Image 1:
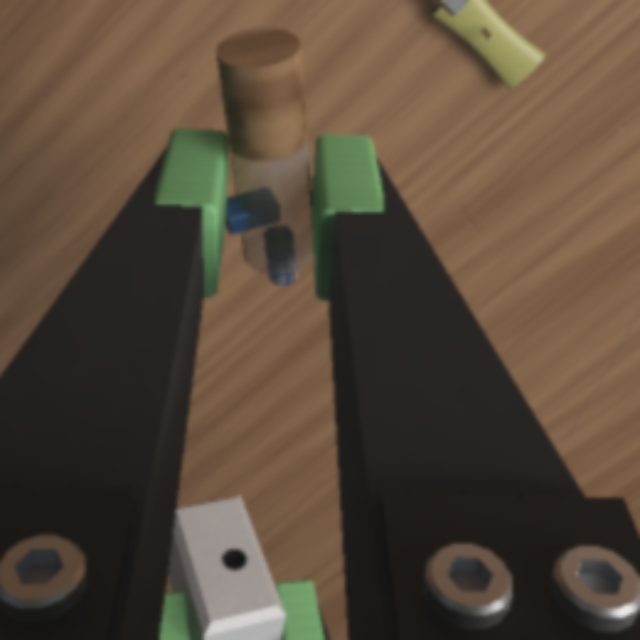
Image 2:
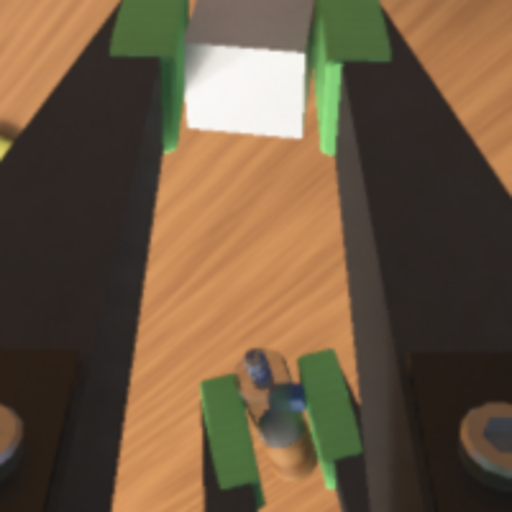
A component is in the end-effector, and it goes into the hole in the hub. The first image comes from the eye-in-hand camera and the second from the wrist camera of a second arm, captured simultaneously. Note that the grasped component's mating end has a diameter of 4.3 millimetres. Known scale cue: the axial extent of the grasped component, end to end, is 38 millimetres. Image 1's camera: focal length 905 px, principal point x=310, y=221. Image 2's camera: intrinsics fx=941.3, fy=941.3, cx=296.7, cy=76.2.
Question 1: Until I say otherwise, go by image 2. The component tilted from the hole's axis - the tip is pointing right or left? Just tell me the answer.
left
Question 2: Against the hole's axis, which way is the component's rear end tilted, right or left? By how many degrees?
right, 13.0°
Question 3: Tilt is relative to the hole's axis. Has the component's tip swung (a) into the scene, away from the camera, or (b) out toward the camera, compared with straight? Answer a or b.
a
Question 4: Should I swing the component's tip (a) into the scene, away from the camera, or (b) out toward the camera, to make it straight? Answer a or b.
b
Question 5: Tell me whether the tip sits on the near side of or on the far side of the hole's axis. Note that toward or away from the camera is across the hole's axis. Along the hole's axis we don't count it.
near side
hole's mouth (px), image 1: x=234, y=559
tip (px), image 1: x=283, y=276
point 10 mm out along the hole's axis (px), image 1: x=240, y=525
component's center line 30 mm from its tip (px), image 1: x=264, y=102
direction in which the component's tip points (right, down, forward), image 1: [0.06, 0.79, 0.61]
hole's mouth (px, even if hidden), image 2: x=247, y=78
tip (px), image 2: x=254, y=356
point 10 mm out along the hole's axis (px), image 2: x=248, y=128
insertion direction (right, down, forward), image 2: [0.02, -0.76, -0.65]
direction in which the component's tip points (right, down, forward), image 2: [-0.21, -0.77, -0.61]
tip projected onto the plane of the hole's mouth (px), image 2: x=250, y=84
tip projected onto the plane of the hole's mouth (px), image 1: x=233, y=565
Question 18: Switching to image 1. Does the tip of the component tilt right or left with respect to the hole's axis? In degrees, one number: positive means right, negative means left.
11.9
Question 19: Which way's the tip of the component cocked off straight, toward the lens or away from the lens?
Away
